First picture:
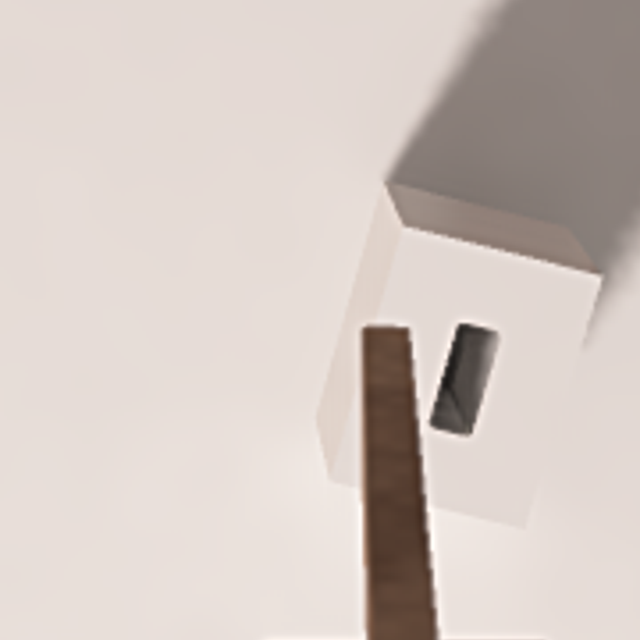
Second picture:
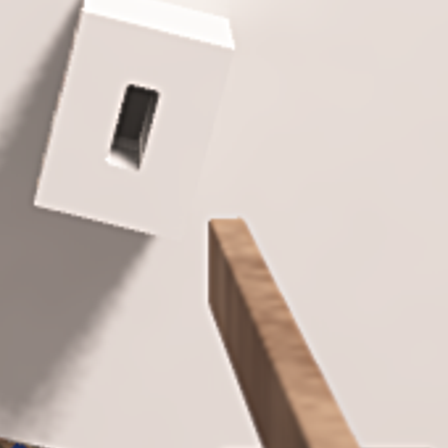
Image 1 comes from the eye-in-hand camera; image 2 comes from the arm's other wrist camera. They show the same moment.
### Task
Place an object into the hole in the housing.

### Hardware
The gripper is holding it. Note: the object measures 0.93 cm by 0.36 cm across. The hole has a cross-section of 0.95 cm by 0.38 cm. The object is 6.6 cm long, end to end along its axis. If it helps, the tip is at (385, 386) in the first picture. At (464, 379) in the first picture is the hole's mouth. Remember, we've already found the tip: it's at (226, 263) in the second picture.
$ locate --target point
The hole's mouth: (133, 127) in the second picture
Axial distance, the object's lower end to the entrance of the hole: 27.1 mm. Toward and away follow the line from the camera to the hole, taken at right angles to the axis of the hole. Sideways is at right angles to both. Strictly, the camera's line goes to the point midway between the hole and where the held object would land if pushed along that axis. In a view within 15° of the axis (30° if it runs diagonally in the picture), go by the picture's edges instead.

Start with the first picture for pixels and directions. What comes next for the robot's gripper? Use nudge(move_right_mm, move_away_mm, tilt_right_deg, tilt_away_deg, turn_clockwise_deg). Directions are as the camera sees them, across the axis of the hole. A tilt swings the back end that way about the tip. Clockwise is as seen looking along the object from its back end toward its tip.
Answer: nudge(6.0, 10.2, 5, 0, 15)
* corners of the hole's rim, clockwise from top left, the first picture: (458, 321), (502, 332), (471, 437), (427, 427)
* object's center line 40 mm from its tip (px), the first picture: (397, 599)
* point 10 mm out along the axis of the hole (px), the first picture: (479, 414)
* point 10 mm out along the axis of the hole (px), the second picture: (133, 149)
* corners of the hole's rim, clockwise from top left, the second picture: (127, 83), (160, 91), (139, 172), (106, 163)
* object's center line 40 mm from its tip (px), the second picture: (285, 398)
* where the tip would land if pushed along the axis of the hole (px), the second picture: (216, 191)
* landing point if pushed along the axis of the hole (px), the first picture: (355, 295)
